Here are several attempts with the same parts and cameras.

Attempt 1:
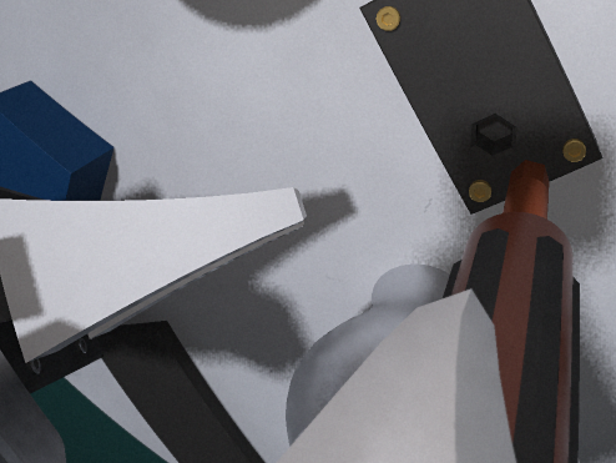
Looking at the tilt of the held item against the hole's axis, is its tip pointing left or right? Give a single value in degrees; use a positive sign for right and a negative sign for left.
+4

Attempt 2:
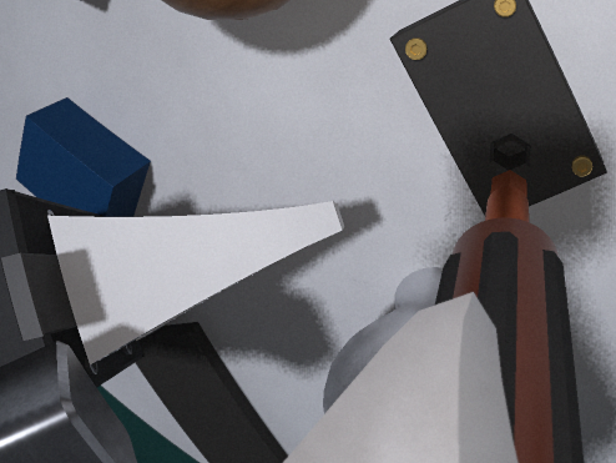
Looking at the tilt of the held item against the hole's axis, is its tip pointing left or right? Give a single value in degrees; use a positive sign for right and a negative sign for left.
0

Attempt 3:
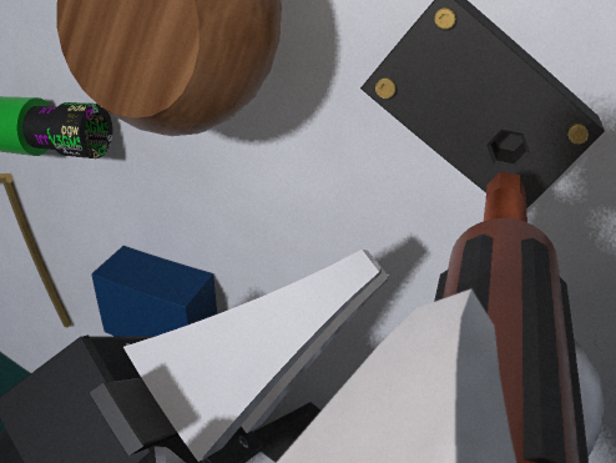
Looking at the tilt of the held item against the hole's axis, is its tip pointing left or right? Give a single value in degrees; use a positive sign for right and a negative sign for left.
0

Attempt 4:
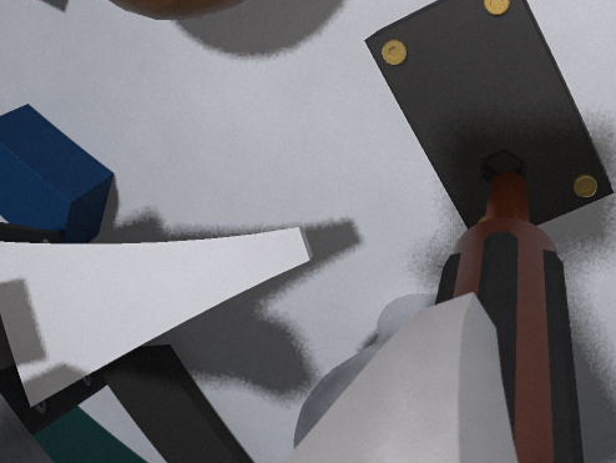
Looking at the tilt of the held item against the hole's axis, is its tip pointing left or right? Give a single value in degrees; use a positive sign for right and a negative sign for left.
0

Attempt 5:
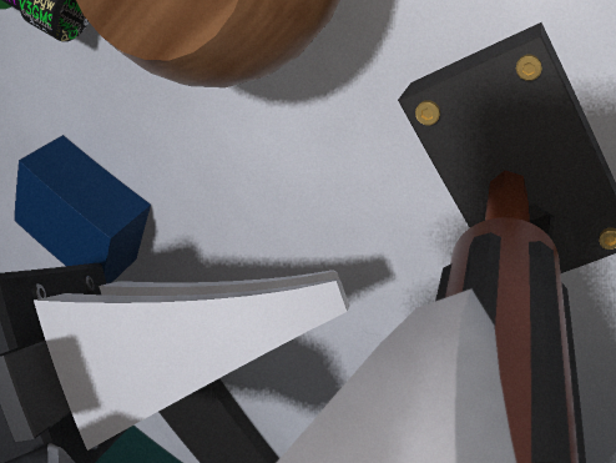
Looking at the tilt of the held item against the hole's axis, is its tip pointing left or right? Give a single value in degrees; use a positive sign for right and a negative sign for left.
-3

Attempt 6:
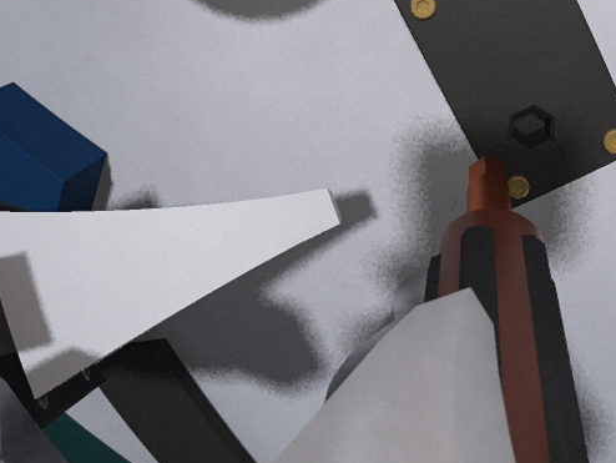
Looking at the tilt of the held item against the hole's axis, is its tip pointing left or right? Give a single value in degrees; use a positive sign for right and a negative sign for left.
0

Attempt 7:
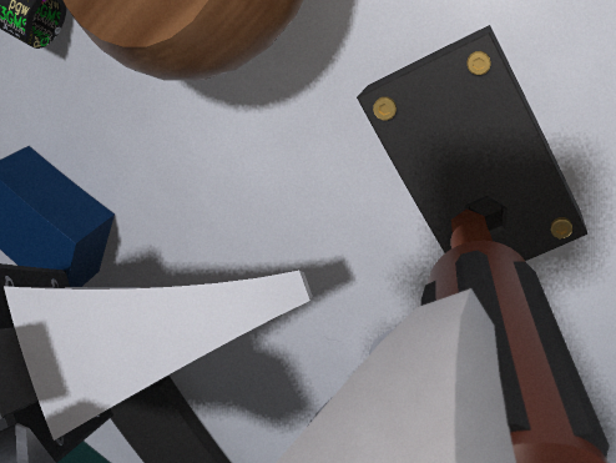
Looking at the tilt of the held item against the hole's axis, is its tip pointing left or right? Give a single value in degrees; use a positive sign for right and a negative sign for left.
-6

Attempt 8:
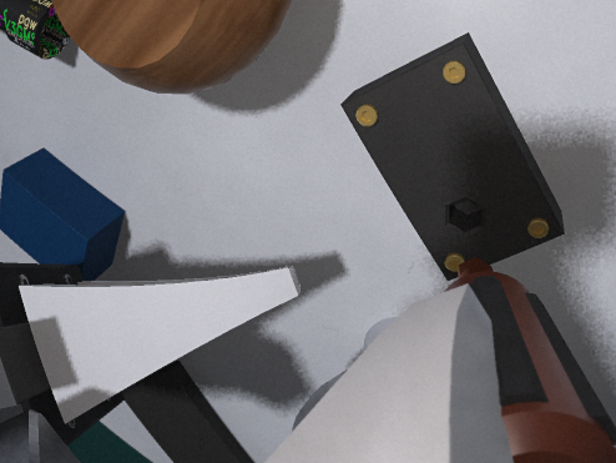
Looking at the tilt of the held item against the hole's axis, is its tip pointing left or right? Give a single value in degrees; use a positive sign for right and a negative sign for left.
-5
